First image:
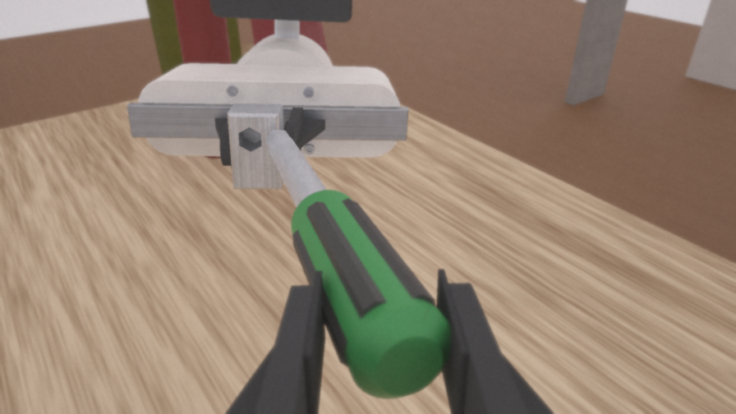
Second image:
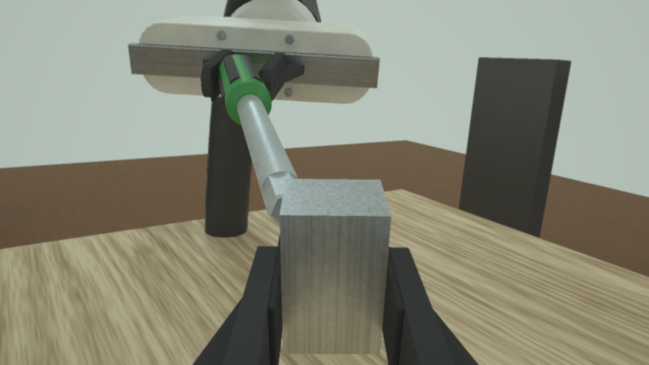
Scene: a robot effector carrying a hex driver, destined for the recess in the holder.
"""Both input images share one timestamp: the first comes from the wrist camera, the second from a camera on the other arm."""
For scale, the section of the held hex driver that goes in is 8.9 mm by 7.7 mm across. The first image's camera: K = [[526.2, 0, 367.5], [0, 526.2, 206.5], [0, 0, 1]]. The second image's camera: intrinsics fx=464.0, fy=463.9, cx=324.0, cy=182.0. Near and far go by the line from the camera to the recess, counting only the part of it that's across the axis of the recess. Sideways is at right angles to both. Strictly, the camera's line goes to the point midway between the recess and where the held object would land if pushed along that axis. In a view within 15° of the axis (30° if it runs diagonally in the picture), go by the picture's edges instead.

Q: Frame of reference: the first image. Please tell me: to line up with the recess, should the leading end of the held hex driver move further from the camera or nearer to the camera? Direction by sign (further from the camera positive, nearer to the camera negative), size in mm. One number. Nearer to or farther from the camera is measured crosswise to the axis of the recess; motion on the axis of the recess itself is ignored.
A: +4.9
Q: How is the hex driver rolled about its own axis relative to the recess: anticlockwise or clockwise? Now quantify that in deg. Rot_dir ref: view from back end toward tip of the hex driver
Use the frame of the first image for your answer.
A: 23° anticlockwise
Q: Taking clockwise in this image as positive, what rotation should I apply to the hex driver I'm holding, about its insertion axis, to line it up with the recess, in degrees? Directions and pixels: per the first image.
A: +23°
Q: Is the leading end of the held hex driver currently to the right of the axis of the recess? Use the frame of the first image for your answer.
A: Yes
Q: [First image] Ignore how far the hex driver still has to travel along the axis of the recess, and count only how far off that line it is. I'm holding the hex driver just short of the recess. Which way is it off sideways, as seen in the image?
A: Right.
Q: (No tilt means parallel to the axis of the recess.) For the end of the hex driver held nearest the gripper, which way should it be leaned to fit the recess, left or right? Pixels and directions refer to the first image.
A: left
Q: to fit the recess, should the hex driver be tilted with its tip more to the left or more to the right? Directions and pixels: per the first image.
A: right
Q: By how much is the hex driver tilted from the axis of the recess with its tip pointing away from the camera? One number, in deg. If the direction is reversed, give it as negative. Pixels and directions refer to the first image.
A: +8
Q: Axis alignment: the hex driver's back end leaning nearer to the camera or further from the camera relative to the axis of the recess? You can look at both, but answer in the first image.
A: Nearer
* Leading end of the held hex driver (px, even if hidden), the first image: (277, 140)
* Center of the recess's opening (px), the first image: (250, 139)
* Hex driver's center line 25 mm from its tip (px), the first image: (289, 159)
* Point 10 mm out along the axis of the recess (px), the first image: (245, 148)
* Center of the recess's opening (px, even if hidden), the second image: (339, 220)
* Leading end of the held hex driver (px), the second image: (289, 210)
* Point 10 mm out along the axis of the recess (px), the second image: (337, 198)
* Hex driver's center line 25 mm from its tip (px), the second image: (271, 162)
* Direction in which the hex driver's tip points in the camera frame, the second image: [0.25, 0.43, -0.87]
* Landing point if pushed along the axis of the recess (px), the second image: (288, 216)
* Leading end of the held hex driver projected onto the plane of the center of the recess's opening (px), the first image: (278, 138)
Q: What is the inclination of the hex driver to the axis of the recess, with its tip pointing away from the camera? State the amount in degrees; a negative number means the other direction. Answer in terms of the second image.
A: +2
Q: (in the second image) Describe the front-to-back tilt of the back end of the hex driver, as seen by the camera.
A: Leaning toward the camera
